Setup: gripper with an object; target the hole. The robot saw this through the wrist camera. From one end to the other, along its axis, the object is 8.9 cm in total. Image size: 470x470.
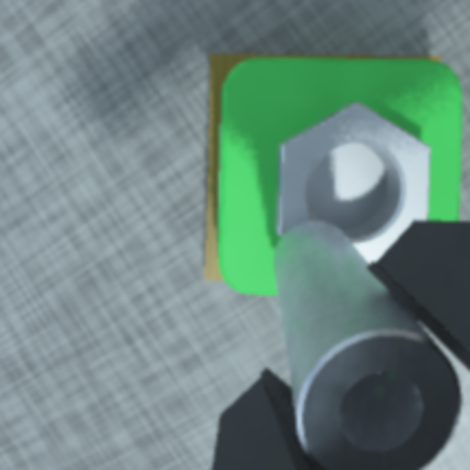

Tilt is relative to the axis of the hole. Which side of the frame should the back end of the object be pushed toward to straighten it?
Right

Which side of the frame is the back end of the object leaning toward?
Left

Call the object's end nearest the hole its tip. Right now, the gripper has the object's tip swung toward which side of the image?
Right

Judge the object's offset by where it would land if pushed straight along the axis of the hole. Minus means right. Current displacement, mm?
8.7 mm

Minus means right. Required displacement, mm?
-8.7 mm

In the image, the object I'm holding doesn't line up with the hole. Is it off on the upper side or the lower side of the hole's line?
lower

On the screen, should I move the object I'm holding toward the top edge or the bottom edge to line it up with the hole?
top
